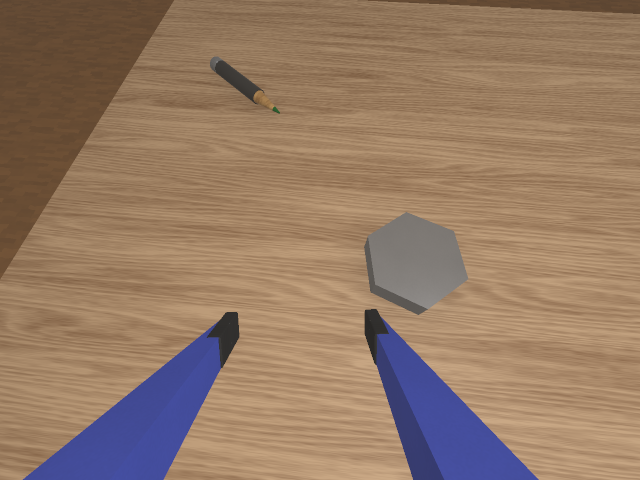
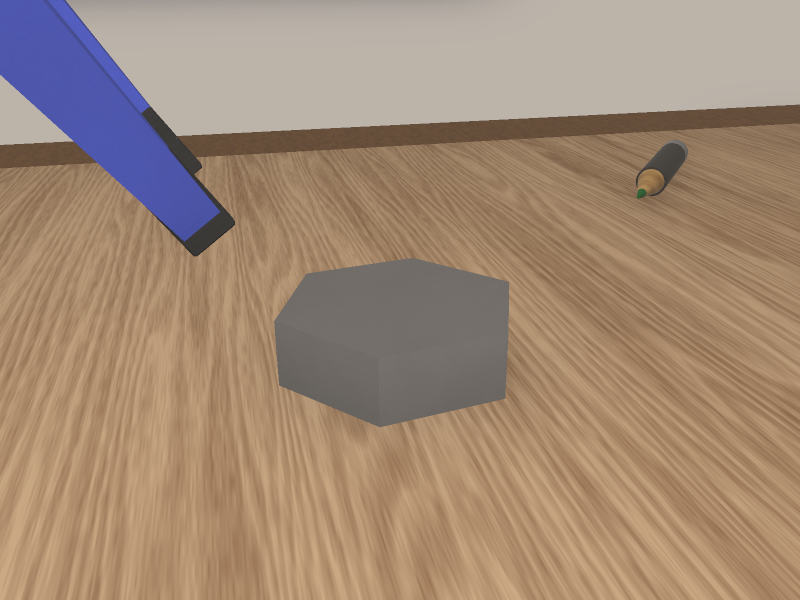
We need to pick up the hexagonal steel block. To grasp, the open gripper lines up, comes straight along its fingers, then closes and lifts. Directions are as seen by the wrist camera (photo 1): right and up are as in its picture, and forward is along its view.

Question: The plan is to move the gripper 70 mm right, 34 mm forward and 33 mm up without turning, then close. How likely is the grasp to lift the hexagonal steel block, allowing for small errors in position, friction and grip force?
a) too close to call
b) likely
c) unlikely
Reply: b

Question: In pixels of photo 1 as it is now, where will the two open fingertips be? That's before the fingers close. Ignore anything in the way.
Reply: [360, 259] and [462, 257]

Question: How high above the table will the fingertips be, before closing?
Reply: 13 mm
